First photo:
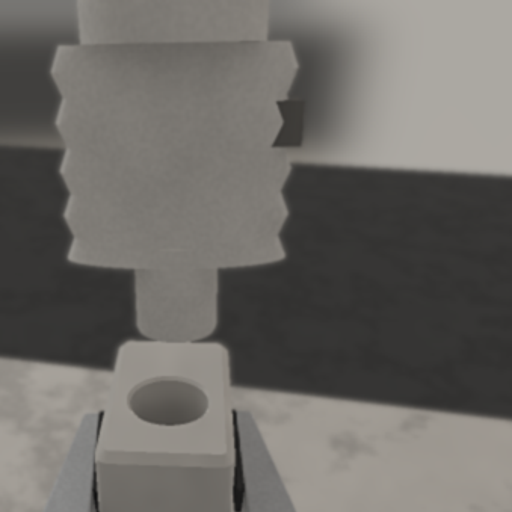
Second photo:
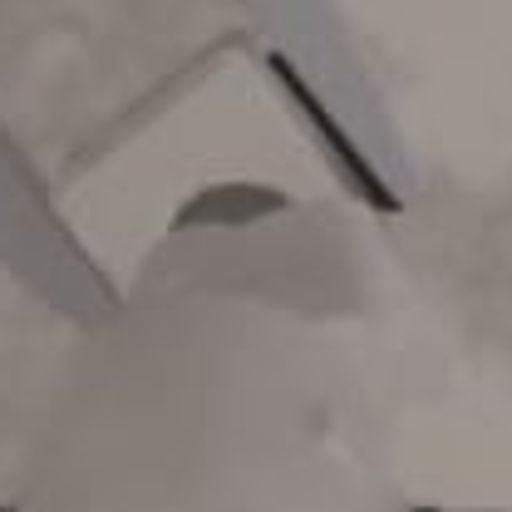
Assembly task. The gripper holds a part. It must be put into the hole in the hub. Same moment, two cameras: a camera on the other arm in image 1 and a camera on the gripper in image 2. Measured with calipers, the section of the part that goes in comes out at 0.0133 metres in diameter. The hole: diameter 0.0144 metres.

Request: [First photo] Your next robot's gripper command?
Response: Swing the part's rear end 5 degrees closer to the camera, pivoting on its tip. Move the part 1 mm left and 2 mm farther from the camera. Then push it straight in.
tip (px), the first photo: (176, 327)
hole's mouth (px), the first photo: (169, 399)
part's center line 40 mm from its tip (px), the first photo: (173, 60)
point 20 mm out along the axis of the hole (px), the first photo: (169, 300)
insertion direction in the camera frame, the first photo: [0.00, 0.85, 0.53]
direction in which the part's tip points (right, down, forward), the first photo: [0.02, 0.89, 0.45]
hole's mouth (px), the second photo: (238, 260)
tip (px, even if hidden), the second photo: (206, 295)
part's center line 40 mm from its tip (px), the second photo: (206, 455)
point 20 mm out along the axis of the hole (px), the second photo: (225, 312)
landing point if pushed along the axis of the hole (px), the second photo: (218, 255)
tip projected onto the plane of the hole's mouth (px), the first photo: (175, 404)
